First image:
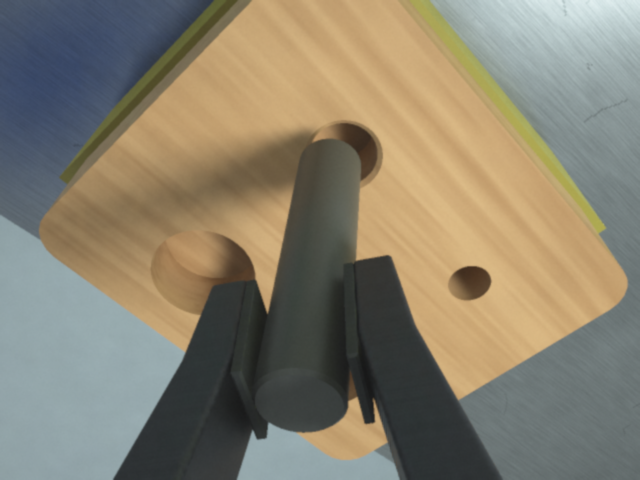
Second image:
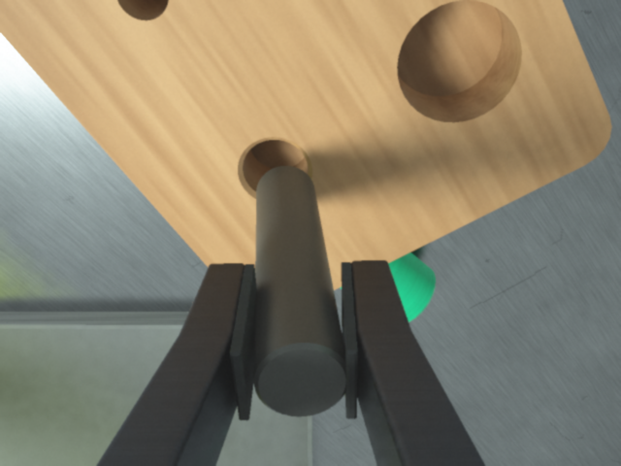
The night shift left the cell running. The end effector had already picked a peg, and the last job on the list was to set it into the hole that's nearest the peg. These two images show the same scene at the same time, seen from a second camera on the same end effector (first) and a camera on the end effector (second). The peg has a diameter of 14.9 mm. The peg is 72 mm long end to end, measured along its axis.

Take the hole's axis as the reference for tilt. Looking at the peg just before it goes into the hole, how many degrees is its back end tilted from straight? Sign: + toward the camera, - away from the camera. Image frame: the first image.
-5°
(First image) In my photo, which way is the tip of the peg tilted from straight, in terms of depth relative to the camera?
Toward the camera
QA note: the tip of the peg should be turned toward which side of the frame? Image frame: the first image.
Left
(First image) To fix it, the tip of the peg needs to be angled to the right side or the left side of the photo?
It needs to be angled to the left side.
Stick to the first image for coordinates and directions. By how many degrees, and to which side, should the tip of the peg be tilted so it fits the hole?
4° to the left
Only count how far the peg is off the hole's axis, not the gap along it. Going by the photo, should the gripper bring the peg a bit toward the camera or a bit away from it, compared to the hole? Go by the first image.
A bit away from the camera, 1.5 mm.
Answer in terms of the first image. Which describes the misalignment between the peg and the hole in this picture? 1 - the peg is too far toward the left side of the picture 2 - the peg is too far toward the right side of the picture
1
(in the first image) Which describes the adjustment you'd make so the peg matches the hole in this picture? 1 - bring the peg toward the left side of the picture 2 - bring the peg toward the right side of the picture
2
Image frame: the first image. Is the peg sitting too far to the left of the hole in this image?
Yes
